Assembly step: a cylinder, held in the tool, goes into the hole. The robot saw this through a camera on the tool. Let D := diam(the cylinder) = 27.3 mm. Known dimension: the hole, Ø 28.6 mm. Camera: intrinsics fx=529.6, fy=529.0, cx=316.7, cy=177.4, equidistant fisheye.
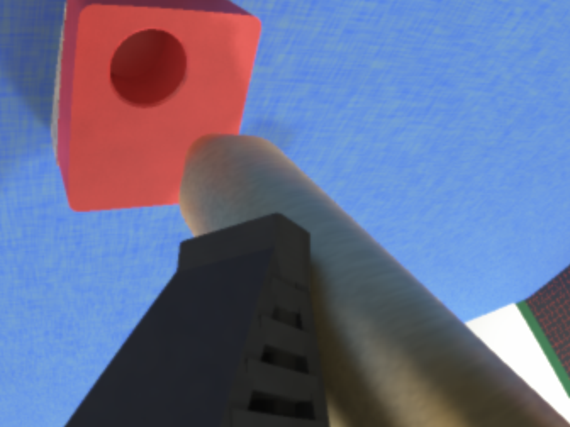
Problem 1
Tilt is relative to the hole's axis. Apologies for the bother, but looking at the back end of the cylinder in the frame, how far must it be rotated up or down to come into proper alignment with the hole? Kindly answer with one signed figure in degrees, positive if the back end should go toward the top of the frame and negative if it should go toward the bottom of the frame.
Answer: -2°
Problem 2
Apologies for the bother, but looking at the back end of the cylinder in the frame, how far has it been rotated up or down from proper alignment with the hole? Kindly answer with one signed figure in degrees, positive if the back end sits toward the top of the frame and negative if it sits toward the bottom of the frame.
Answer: +2°
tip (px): (210, 157)
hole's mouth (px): (149, 68)
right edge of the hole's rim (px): (187, 58)
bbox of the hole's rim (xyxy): [110, 29, 187, 105]
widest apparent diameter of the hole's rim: 81 px
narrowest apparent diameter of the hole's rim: 71 px
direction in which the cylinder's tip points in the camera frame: [-0.51, -0.47, 0.72]
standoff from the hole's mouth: 64.6 mm
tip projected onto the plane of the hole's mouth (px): (146, 70)
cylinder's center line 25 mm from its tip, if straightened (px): (251, 212)
